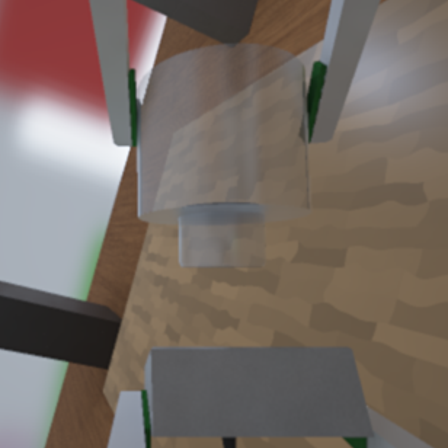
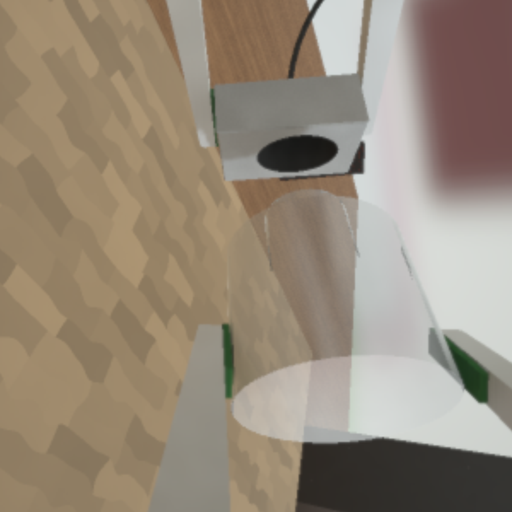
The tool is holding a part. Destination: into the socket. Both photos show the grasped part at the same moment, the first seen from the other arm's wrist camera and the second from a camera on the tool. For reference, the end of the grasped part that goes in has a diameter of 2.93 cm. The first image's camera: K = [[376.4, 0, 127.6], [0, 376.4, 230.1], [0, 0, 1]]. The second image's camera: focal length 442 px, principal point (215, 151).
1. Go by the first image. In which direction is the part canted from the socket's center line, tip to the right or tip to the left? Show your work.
Tip at (221, 266)
50 mm back along its center line: (218, 126)
If it were straight, that would be at (208, 150)
The difference has a component of 11.3 px to the right
At about 2.69 px/mm, that's 11.3 / 2.69 = 4.2 mm
Its back end leans asin(4.2 / 50) = 5° that way, so its tip points to the left
Final answer: left
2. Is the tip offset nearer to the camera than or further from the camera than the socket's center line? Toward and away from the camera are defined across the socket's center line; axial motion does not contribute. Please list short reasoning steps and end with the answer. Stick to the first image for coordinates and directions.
The first image: tip at (221, 266), socket at (220, 357)
The second image: tip at (304, 215), socket at (297, 155)
Let g be the gap along the axis, d the offset away from the first image's camera, and s the offset to the right in the first image
s ≈ 3.7 mm
In the first image it looks 30.0 mm out along the axis: 0.99 g - 0.13 d = 30.0
In the second image it looks 22.1 mm out along the axis: 0.89 g + 0.41 d - 0.17 s = 22.1
Solving: g = 29.2 mm, d = -8.0 mm
Final answer: nearer
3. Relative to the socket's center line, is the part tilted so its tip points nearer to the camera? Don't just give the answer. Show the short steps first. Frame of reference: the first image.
Tip at (221, 266)
50 mm back along its center line: (218, 126)
If it were straight, that would be at (208, 150)
The difference has a component of 29.2 px nearer to the camera
At about 1.67 px/mm, that's 29.2 / 1.67 = 17.5 mm
Its back end leans asin(17.5 / 50) = 20° that way, so its tip points further from the camera
Final answer: no
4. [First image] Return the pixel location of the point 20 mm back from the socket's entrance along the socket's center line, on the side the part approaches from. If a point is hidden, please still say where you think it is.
(214, 299)
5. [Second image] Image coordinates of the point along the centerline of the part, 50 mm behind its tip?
(332, 352)
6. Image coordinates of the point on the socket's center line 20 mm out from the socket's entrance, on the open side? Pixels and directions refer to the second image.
(303, 200)
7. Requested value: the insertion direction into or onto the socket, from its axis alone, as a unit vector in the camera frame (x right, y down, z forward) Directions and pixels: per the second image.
[-0.04, -0.88, 0.47]
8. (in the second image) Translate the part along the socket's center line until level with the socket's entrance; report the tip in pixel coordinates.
(294, 145)
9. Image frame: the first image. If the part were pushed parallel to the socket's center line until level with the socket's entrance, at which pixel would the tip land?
(231, 353)
